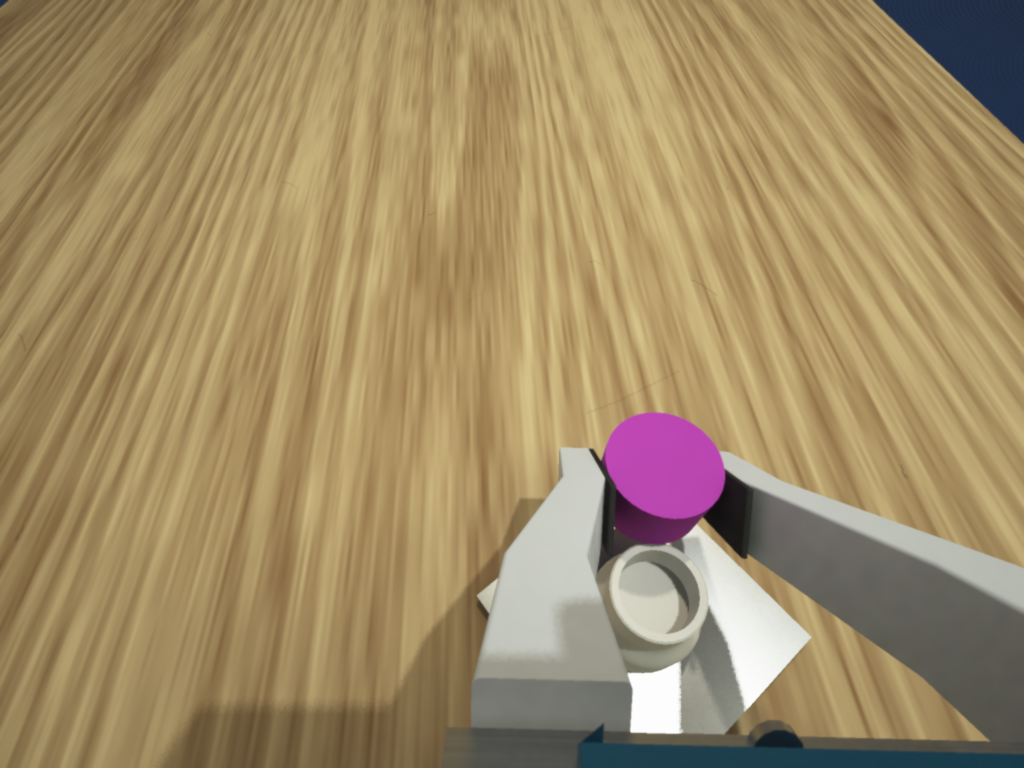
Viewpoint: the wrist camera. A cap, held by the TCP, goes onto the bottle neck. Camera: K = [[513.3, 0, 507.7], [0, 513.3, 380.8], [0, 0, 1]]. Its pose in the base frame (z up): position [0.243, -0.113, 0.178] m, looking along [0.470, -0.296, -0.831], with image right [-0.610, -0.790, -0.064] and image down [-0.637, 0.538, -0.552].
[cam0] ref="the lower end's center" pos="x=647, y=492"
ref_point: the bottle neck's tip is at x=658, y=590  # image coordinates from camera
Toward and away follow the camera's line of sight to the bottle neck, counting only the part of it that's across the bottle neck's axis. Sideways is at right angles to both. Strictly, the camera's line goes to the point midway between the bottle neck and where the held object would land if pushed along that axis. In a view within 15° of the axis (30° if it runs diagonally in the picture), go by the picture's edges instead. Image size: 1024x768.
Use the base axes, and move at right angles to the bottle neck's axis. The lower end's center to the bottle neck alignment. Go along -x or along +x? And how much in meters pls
-x, 0.0217 m
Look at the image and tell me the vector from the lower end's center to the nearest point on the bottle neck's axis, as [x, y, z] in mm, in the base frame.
[-21.7, 17.9, 0.0]
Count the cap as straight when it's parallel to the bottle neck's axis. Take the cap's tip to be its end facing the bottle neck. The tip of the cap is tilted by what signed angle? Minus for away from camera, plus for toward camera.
+5°
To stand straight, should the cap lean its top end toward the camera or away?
toward
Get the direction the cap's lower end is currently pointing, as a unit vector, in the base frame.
[0.01, 0.09, -1.00]
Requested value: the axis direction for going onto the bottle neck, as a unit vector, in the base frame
[0.00, 0.00, -1.00]
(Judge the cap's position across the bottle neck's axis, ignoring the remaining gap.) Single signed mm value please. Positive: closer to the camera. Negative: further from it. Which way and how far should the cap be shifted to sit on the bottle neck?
23.2
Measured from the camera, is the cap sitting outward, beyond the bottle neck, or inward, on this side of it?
Outward
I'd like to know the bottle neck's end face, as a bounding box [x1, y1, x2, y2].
[612, 543, 706, 641]
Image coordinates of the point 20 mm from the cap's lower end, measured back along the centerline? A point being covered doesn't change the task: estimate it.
x=664, y=461
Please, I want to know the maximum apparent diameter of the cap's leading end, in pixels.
112 px
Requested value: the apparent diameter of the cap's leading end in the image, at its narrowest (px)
93 px
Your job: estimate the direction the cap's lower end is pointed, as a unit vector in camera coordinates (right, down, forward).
[-0.01, 0.59, 0.81]
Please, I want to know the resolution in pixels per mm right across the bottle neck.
3.9
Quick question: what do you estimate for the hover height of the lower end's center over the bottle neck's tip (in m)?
0.0016 m
